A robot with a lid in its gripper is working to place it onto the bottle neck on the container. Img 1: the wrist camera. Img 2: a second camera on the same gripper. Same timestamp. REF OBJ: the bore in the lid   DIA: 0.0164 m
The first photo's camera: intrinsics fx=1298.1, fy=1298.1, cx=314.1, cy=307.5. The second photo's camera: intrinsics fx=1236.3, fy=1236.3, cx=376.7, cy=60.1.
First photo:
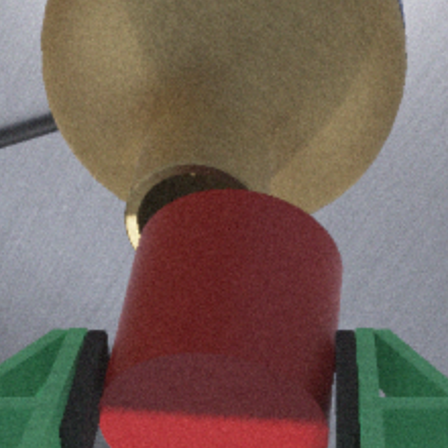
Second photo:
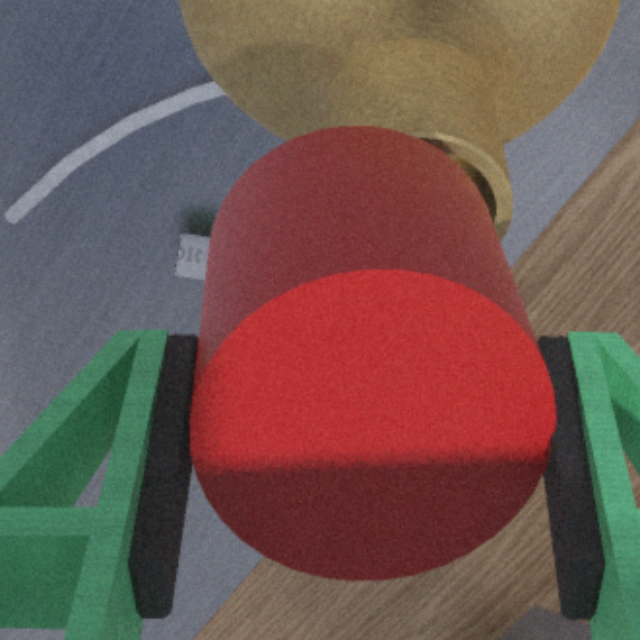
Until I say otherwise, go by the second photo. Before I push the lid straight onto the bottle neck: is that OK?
Not yet. Tilt the lid's back end 4° left and 13° to the far side, pivoting on its leading end. Move the lid 5 mm right and 1 mm to the far side. Then push it straight on.
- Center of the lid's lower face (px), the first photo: (239, 264)
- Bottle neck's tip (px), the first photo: (195, 224)
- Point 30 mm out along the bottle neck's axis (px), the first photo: (163, 398)
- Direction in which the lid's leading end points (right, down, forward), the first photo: [0.07, -0.73, 0.68]
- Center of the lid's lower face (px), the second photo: (352, 256)
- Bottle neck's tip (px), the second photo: (418, 212)
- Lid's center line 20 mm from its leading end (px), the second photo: (372, 417)
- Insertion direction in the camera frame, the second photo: [-0.02, -0.53, 0.85]
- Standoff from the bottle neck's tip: 6 mm
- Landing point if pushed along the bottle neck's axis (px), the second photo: (352, 203)
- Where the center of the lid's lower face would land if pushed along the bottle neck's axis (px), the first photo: (243, 233)
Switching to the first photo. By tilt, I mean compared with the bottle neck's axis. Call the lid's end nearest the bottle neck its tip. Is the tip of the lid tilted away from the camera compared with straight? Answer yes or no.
no
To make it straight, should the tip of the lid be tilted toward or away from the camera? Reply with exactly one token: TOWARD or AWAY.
AWAY
